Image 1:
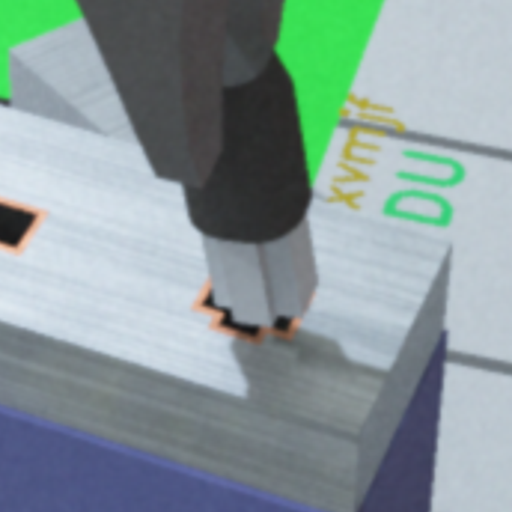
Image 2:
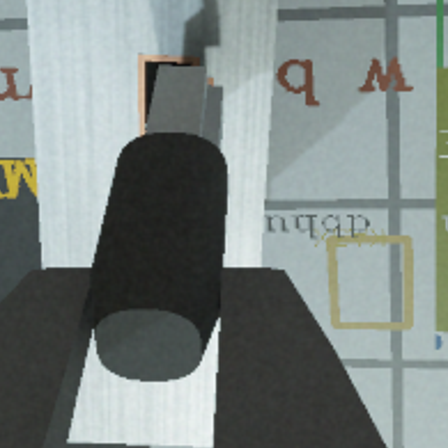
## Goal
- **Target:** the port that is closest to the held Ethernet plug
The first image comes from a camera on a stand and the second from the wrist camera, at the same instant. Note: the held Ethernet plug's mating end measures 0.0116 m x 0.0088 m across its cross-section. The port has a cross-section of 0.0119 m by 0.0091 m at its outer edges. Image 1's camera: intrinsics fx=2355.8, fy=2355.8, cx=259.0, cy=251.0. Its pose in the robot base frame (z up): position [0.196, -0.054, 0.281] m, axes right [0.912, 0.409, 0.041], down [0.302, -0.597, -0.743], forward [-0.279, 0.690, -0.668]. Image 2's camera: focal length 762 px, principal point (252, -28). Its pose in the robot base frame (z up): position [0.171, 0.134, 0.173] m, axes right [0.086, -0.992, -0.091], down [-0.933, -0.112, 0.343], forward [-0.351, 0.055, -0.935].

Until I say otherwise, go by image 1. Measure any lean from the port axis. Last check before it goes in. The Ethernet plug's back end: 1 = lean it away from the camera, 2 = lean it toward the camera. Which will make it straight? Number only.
2

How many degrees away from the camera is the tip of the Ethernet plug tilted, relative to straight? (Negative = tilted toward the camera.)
-3.9°

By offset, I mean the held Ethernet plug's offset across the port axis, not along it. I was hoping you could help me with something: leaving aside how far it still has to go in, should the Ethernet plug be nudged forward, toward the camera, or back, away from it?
back

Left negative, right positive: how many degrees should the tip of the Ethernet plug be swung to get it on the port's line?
-8.3°
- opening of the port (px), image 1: (253, 300)
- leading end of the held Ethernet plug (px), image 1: (267, 295)
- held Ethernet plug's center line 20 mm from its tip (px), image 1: (245, 176)
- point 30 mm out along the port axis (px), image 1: (254, 132)
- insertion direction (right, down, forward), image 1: [-0.01, 0.68, 0.73]
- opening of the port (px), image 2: (168, 97)
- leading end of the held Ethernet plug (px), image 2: (184, 97)
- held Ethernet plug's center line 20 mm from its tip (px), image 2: (169, 205)
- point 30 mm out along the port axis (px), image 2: (140, 231)
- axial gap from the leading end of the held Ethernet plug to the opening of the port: 0.0053 m
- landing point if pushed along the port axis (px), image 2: (187, 79)
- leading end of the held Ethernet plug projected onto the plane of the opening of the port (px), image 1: (267, 323)
